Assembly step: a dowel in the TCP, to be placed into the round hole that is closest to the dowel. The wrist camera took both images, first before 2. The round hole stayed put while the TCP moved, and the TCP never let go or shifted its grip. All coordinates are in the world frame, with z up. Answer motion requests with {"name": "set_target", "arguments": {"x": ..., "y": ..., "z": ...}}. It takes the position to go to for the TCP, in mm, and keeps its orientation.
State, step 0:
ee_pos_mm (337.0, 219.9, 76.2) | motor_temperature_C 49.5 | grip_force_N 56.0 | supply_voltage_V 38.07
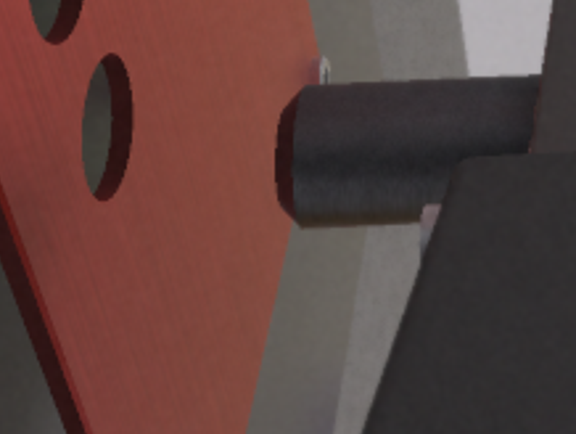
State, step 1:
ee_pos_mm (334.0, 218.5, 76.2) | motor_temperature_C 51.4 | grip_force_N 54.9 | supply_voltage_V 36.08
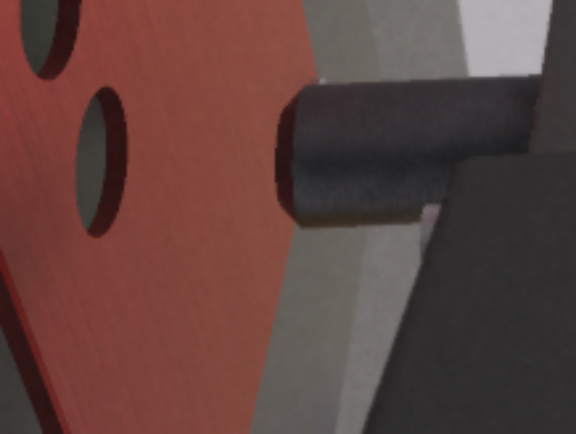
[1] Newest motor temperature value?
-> 51.4 C

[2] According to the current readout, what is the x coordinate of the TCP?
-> 334.0 mm

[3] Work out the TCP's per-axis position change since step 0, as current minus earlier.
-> (-3.0, -1.4, 0.0)
